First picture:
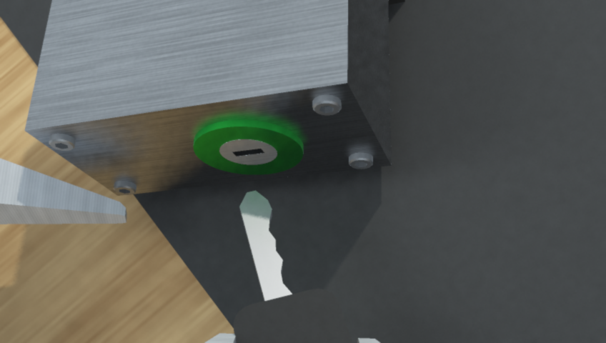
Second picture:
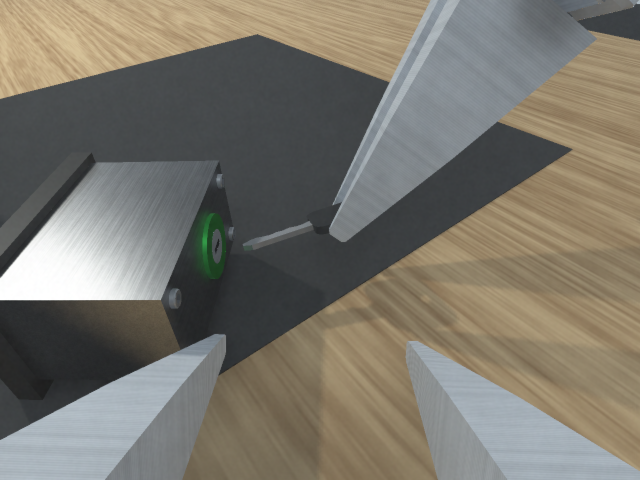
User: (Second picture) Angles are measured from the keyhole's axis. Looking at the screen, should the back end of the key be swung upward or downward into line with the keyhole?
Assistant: downward
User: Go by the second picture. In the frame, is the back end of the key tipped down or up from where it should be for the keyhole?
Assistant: up
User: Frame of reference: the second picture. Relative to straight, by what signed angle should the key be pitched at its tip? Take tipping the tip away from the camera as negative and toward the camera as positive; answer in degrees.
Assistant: -11°
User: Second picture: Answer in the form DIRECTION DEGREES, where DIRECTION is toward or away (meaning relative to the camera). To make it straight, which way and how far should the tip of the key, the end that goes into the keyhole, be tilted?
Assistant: away 11
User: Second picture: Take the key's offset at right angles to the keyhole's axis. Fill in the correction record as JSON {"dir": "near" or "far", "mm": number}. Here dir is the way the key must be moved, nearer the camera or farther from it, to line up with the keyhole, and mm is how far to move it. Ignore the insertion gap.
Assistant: {"dir": "near", "mm": 1}
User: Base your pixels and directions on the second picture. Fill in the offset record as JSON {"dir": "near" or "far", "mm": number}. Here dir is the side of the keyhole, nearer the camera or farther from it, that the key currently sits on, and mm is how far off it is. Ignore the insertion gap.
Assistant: {"dir": "far", "mm": 1}
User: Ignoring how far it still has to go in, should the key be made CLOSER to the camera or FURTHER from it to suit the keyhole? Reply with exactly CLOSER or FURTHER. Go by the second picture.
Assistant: CLOSER
